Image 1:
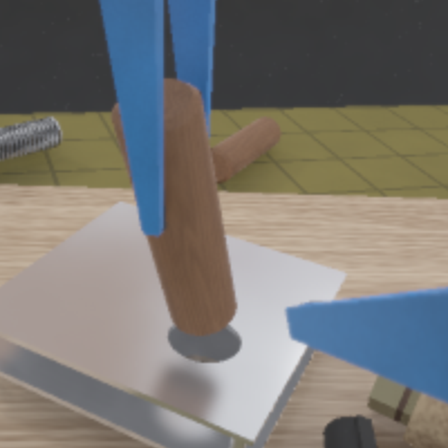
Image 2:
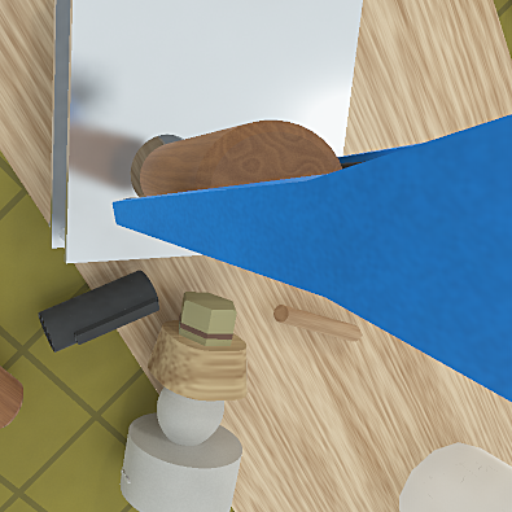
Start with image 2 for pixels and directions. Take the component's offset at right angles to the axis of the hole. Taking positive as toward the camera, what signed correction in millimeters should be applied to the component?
-4 mm
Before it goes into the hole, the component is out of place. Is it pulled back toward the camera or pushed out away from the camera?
Pulled back
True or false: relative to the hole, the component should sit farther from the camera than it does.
True
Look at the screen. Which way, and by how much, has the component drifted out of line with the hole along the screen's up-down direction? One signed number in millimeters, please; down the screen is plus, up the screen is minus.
+1 mm
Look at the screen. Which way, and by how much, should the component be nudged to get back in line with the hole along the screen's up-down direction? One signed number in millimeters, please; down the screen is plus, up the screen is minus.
-1 mm
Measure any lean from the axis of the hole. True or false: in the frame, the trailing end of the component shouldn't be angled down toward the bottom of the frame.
False
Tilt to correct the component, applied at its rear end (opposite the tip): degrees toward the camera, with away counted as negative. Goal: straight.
-21°
